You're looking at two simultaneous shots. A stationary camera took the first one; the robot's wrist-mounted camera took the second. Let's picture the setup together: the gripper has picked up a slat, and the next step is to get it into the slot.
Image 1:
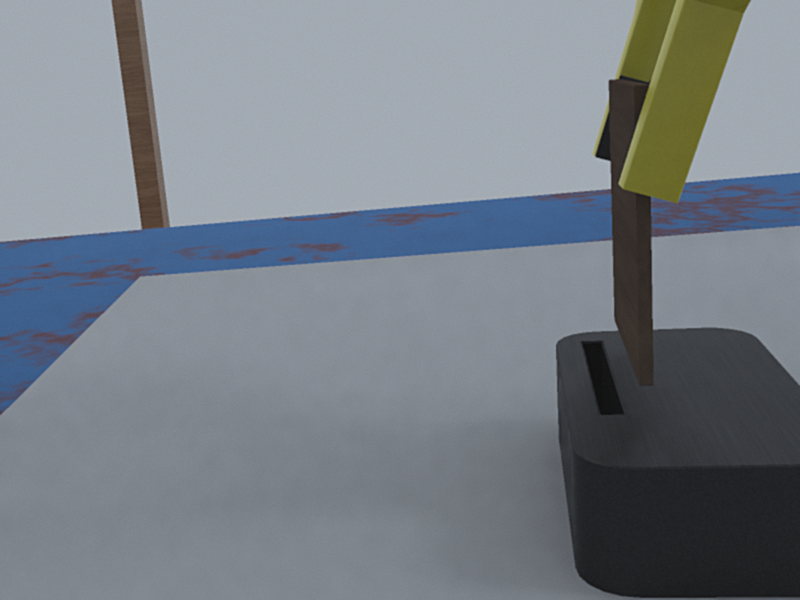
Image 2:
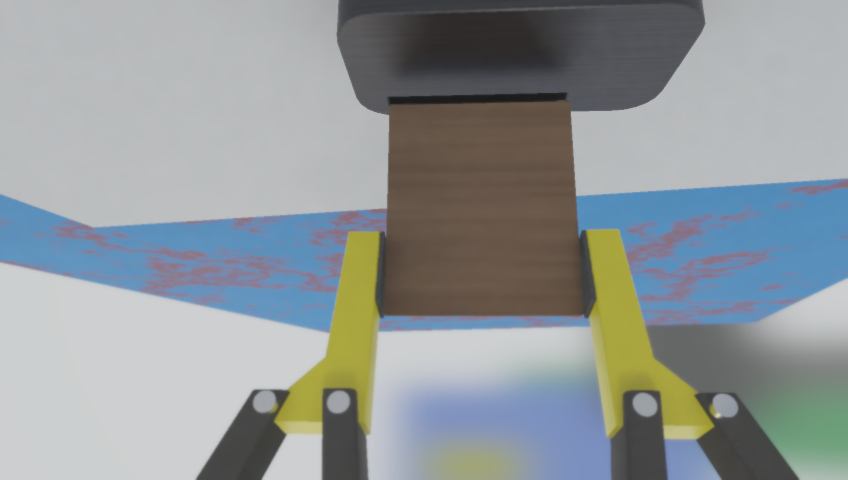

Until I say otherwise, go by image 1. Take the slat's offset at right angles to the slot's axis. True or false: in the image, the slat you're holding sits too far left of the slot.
False
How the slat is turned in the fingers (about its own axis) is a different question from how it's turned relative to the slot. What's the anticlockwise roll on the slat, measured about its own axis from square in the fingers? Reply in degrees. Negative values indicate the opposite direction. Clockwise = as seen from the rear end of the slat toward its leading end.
0
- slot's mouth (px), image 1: (601, 373)
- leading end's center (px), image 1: (631, 349)
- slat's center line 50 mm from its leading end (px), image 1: (627, 112)
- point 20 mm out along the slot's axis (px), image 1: (599, 283)
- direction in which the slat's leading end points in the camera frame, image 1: [0.08, 0.97, 0.24]
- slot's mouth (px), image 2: (476, 99)
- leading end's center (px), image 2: (478, 105)
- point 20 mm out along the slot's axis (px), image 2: (478, 166)
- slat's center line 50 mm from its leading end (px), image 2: (482, 291)
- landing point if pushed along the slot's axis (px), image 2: (478, 87)
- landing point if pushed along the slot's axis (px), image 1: (632, 372)
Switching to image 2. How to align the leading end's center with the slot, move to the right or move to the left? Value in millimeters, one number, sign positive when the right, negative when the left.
0
